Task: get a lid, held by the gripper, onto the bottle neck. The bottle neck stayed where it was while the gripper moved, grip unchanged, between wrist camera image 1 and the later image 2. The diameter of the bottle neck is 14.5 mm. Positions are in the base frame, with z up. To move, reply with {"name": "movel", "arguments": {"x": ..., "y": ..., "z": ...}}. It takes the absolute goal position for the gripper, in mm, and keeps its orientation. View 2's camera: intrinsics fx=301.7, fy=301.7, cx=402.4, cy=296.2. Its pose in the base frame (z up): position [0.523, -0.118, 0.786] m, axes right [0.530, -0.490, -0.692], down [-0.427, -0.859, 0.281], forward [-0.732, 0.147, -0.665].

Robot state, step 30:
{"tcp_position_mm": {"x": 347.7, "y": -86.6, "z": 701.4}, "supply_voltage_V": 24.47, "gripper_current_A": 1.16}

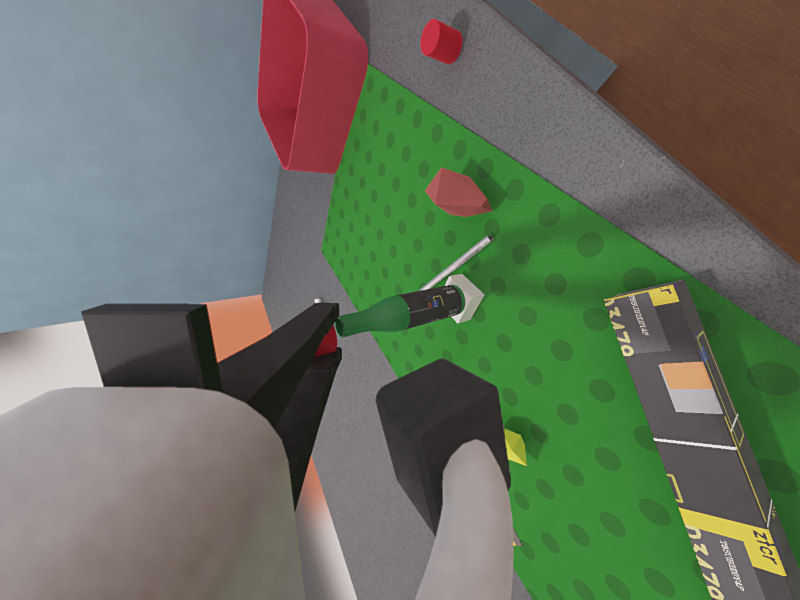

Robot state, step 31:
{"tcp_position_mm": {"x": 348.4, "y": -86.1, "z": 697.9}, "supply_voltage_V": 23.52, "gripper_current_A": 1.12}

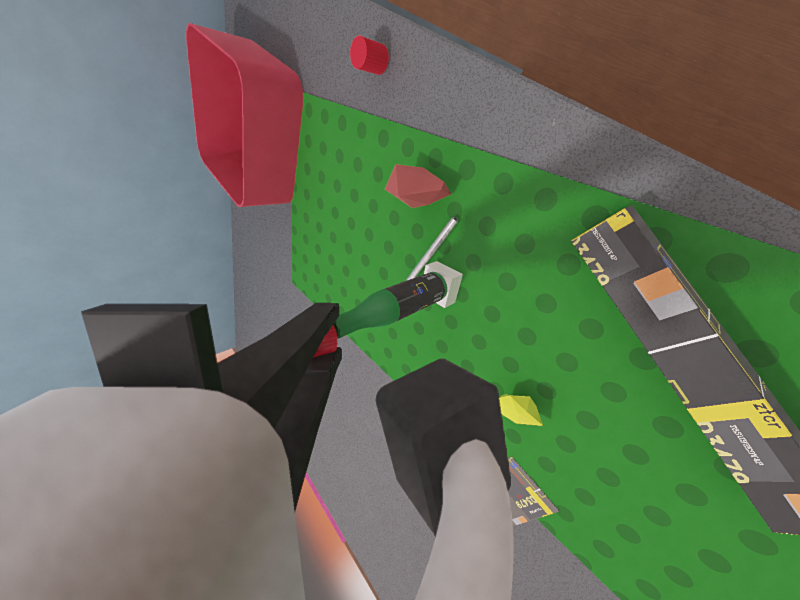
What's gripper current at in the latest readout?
1.12 A
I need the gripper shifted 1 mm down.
{"name": "movel", "arguments": {"x": 348.4, "y": -86.1, "z": 696.9}}
